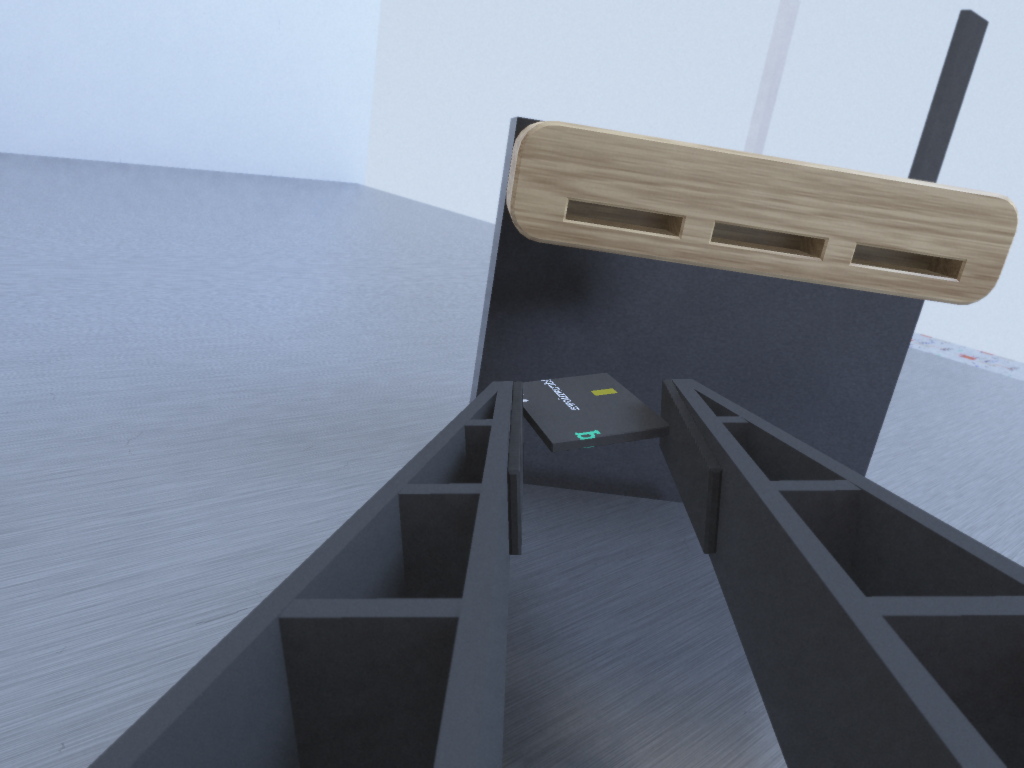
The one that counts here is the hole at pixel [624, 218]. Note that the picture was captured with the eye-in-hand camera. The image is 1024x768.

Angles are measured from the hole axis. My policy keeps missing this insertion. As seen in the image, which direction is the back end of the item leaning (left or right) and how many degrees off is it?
Right, 13 degrees
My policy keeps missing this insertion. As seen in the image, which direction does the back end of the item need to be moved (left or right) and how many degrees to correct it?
Left, 13 degrees
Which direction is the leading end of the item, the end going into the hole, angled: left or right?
left
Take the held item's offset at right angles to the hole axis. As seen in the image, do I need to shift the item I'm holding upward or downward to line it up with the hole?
upward
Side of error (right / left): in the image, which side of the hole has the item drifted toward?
Left
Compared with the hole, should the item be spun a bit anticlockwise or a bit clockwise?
clockwise
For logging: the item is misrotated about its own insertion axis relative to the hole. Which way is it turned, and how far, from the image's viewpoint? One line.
counterclockwise 10 degrees
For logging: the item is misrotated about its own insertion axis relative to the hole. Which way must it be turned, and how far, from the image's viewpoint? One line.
clockwise 10 degrees
